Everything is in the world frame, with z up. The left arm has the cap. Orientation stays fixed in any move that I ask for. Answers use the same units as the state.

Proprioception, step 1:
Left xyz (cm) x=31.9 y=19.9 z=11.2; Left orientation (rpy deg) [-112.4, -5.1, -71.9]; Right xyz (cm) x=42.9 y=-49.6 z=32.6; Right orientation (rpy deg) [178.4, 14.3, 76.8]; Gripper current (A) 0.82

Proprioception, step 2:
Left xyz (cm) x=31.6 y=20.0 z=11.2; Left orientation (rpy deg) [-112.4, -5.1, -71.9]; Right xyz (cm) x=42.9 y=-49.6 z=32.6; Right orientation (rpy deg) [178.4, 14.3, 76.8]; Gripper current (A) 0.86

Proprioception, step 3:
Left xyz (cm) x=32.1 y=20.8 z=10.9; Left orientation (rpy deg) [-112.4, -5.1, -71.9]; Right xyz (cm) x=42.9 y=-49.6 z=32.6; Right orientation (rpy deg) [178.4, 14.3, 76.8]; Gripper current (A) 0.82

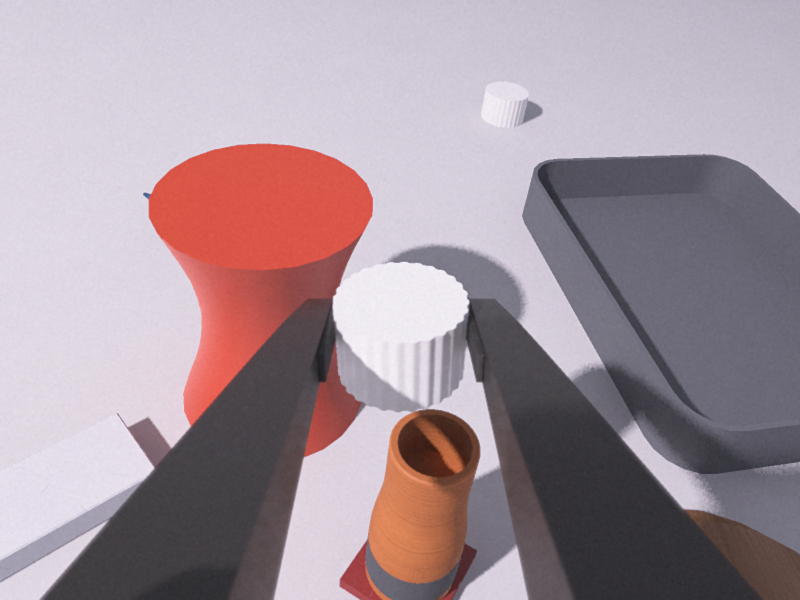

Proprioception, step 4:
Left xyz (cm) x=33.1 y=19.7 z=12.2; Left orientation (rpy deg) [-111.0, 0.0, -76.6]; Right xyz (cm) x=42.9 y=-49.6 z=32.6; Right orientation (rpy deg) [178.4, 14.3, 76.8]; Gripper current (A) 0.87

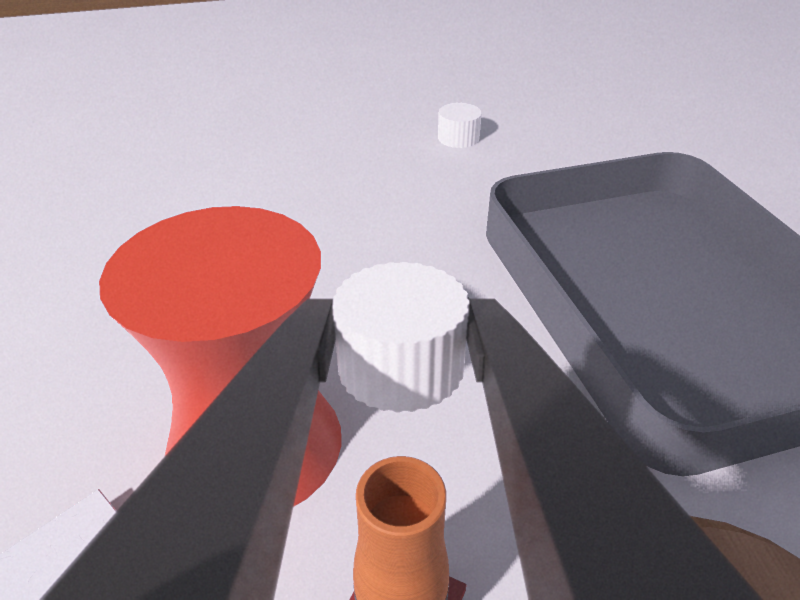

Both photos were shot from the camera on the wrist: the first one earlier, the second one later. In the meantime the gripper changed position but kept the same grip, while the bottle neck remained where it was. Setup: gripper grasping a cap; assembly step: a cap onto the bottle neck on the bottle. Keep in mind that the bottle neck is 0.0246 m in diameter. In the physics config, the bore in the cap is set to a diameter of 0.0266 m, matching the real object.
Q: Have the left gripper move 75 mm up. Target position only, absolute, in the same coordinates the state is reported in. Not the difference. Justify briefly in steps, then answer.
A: Now at x=33.1 y=19.7 z=12.2
Move by x=0.0 y=0.0 z=7.5
x: 33.1 + 0.0 = 33.1
y: 19.7 + 0.0 = 19.7
z: 12.2 + 7.5 = 19.7
So: x=33.1 y=19.7 z=19.7
